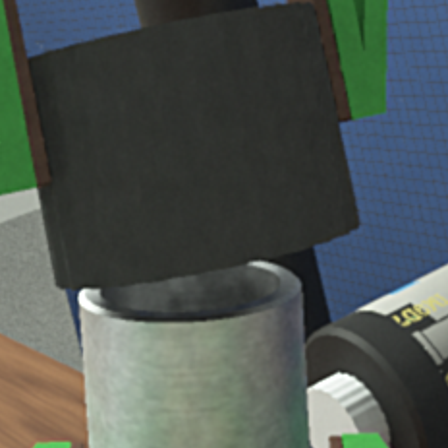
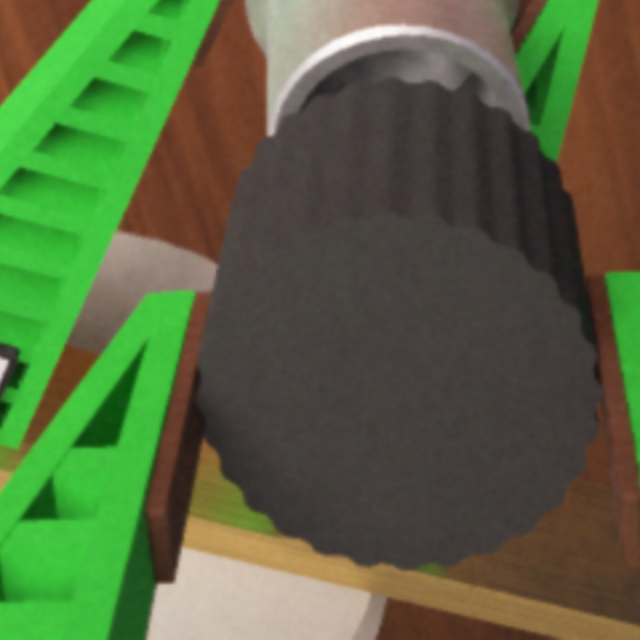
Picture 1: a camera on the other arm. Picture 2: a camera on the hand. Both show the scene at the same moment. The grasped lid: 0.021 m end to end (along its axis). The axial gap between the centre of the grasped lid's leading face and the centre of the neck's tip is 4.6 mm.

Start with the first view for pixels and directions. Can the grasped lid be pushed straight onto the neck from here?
No. Swing the grasped lid's tail end 8° right and 8° to the near side, pivoting on its leading end. Shift the grasped lid 1.9 mm left and 6.3 mm to the far side. Then slide it straight on.
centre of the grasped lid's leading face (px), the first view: (207, 253)
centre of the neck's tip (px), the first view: (189, 284)
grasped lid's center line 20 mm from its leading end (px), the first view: (165, 44)
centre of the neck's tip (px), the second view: (399, 139)
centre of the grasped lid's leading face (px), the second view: (402, 238)
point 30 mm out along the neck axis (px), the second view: (431, 418)
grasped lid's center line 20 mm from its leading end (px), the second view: (397, 388)
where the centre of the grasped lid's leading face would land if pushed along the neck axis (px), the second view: (398, 201)
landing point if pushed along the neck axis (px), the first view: (210, 301)

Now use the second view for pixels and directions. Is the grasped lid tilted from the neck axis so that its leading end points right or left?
right

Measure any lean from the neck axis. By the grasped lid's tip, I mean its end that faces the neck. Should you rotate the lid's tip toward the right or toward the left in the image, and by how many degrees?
Toward the left, 4°
